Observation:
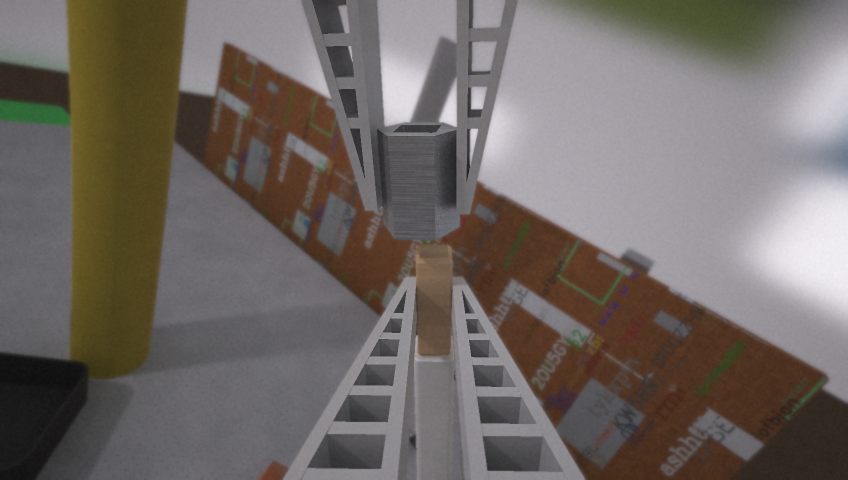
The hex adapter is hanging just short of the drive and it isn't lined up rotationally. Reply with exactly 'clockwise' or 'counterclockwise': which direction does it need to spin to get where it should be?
counterclockwise

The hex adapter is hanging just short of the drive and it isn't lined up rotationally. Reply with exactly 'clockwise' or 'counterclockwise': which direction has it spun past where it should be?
clockwise

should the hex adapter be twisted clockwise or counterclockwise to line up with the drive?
counterclockwise

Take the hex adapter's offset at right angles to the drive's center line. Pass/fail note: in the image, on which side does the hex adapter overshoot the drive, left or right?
Left

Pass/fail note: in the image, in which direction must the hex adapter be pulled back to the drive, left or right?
Right

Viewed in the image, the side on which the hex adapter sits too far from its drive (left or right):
Left
